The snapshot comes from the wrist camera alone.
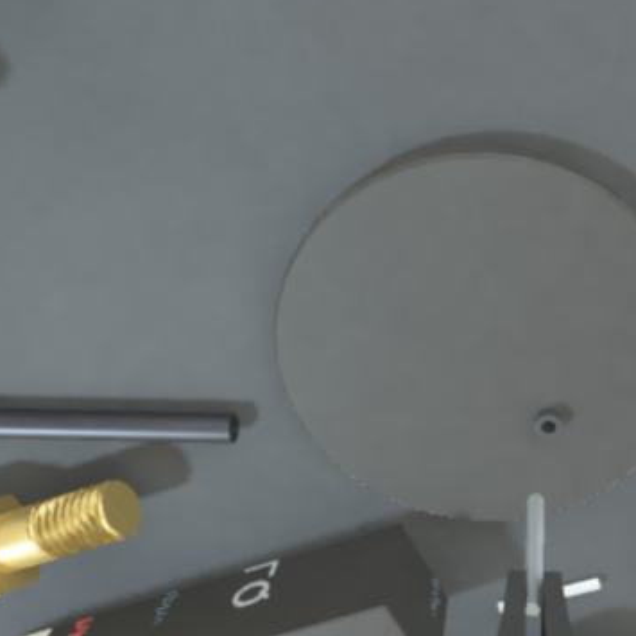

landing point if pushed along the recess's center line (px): (534, 419)
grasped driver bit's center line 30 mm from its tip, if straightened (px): (537, 604)
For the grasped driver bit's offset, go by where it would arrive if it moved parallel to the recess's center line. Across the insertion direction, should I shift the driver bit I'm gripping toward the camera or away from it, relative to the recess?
I should shift it away from the camera.
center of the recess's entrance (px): (548, 427)
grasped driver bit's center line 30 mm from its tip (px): (533, 604)
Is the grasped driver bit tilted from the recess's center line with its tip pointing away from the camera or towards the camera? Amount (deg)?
away, 0.2 degrees
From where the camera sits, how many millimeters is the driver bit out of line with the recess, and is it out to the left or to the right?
3.3 mm, to the left
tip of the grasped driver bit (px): (535, 498)
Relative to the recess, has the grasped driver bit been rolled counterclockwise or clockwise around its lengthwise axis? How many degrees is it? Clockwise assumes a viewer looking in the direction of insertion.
Unclear from this view: probably between 49.0 degrees clockwise and 13.0 degrees clockwise. I'd look again from closer, or from another side.
